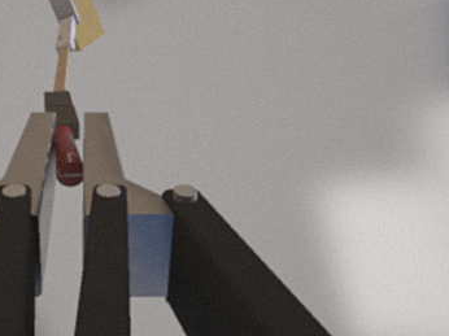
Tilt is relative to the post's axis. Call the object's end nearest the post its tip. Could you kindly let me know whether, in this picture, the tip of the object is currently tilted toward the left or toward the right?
The tip is tilted toward the left.

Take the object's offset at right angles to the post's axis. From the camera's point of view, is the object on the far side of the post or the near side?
The near side

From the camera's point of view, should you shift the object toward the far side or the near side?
The far side

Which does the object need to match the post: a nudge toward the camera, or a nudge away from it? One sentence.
It needs a nudge away from the camera.

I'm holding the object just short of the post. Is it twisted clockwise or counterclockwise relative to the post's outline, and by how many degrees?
Clockwise, 22 degrees.

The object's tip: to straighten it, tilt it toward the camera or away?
Toward, by 4°.
